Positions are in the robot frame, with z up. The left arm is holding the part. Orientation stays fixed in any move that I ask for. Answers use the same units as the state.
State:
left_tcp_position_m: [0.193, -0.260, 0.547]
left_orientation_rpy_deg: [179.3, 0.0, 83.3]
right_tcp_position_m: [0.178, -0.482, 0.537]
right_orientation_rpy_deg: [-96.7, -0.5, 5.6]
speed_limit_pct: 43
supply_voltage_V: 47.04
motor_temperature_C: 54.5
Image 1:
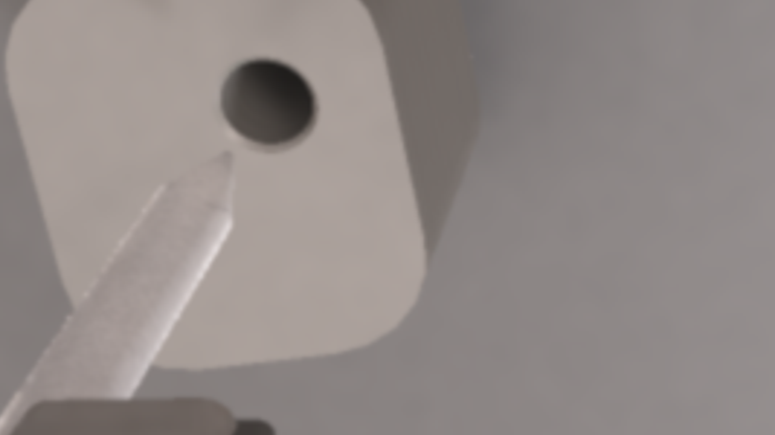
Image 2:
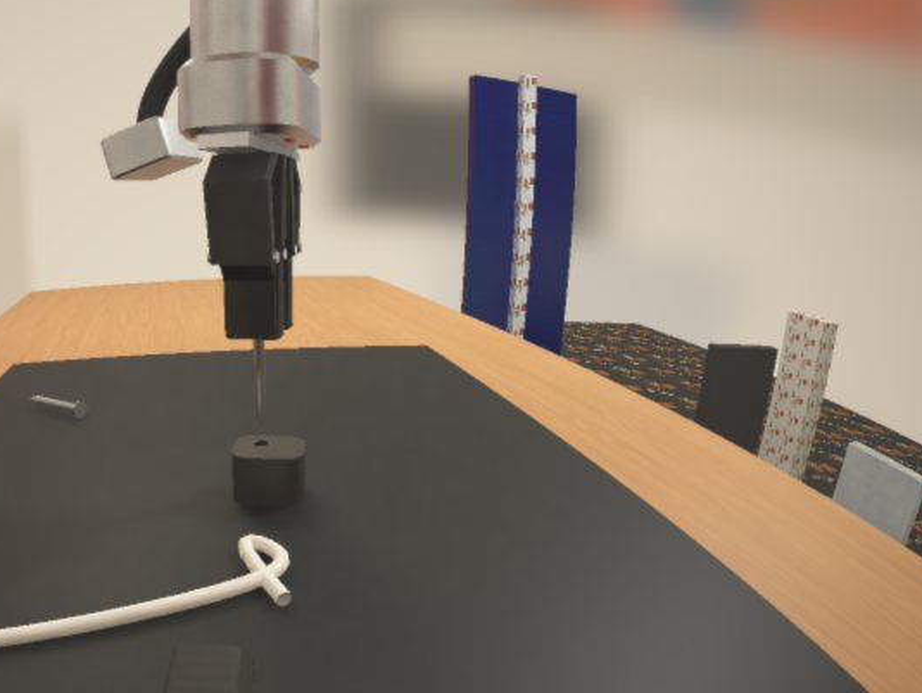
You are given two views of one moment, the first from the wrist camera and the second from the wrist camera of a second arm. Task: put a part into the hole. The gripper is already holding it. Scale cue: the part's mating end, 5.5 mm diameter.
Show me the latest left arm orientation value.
[179.3, 0.0, 83.3]
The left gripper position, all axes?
[0.193, -0.260, 0.547]
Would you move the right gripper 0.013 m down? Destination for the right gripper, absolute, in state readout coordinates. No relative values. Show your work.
Now at [0.178, -0.482, 0.537]
Move by [0.000, 0.000, -0.013]
x: 0.178 + 0.000 = 0.178
y: -0.482 + 0.000 = -0.482
z: 0.537 - 0.013 = 0.524
=> [0.178, -0.482, 0.524]
